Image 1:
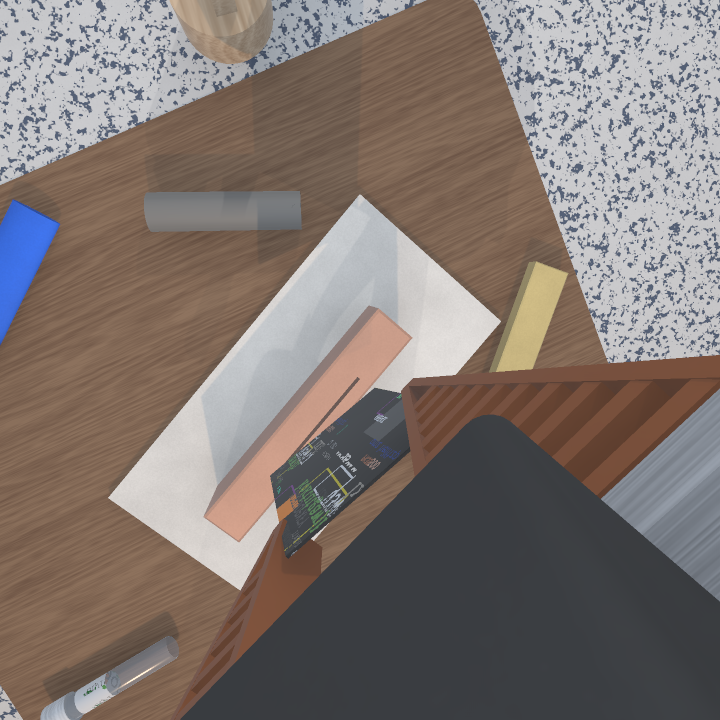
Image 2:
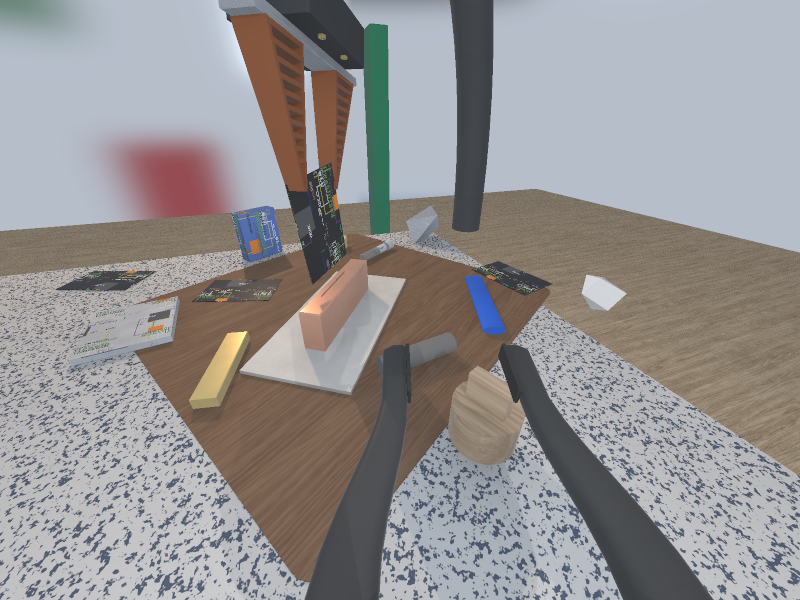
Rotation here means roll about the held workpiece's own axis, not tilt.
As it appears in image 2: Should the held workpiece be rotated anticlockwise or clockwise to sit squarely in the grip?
anticlockwise

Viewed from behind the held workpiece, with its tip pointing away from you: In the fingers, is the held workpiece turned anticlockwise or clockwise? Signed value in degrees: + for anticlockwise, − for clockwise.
-12

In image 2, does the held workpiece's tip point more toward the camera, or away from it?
away
